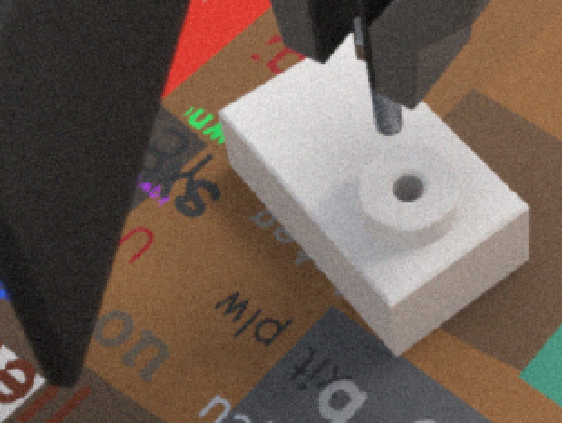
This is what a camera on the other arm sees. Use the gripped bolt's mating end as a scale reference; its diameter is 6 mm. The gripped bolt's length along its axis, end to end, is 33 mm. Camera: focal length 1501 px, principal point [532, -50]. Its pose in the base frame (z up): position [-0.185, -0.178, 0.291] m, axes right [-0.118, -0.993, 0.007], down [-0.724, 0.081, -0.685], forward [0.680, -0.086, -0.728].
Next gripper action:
Swing the gripped bolt's top 2° away from the camera, pivoting on its tip. Move the gripped bolt 2.5 mm right and 5.2 mm towards the camera. Then slide it straight in.
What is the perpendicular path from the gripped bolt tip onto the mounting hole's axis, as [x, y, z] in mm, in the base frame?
[-5.1, -2.7, 0.0]
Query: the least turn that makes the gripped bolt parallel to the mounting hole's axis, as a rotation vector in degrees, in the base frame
[1, 2, 0]
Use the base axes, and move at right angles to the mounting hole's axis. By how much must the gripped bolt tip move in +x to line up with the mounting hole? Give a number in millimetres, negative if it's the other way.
-5.1
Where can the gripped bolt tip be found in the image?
[389, 125]
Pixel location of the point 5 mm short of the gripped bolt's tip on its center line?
[387, 111]
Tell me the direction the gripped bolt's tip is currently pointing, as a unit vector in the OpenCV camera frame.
[0.00, 0.66, 0.75]
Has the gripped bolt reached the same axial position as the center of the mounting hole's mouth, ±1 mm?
No
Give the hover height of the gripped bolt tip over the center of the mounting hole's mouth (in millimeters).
14.6 mm
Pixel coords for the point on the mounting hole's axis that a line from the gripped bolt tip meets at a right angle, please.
[404, 144]
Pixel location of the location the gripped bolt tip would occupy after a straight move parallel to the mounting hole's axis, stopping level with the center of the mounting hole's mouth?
[393, 166]
